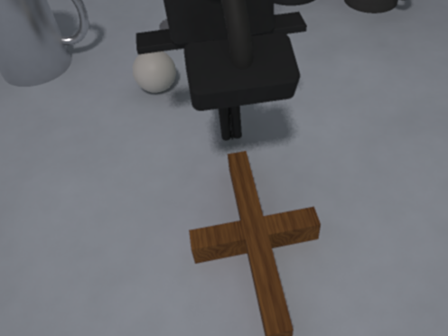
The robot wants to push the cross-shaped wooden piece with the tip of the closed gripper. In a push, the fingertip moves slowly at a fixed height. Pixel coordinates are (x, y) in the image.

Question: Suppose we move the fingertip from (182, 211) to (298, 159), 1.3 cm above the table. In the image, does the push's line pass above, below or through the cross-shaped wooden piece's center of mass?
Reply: Above it

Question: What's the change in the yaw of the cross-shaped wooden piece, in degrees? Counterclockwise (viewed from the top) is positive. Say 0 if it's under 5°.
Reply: -40
